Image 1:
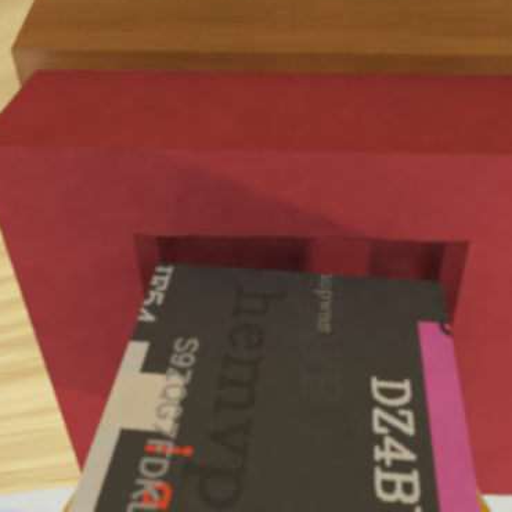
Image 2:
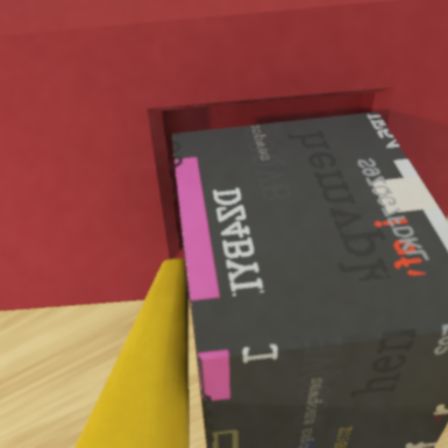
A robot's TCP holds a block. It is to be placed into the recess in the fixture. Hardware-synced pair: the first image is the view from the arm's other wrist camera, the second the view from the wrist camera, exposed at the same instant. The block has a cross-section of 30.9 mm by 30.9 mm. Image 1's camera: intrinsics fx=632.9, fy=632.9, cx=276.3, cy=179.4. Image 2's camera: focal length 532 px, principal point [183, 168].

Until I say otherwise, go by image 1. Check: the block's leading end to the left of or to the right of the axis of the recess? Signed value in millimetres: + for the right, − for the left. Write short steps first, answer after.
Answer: Leading end at [295, 361], recess at [298, 349]
Gap along the axis ≈ 1.9 mm
Pushed straight in, it lands at [296, 349]
Its miss has a component of 2.0 px to the left
Scale that way ≈ 7.95 px/mm
Offset = 2.0 / 7.95 = 0.3 mm
Answer: -0.3

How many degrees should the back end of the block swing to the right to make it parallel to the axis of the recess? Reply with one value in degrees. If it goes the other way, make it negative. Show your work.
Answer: Leading end at [295, 361]
10 mm back along its center line: [289, 434]
If it were straight, that would be at [293, 434]
The difference has a component of 4.5 px to the left
At about 9.06 px/mm, that's 4.5 / 9.06 = 0.5 mm
Its back end leans asin(0.5 / 10) = 3° that way, so its leading end points to the right
Answer: 3
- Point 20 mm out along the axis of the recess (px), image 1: [294, 507]
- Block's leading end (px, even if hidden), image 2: [270, 195]
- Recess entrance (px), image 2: [267, 188]
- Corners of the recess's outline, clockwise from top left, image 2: [161, 118], [379, 99], [351, 243], [179, 257]
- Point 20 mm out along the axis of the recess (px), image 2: [289, 283]
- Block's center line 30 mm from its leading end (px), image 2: [320, 359]
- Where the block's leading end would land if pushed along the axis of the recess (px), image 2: [268, 187]
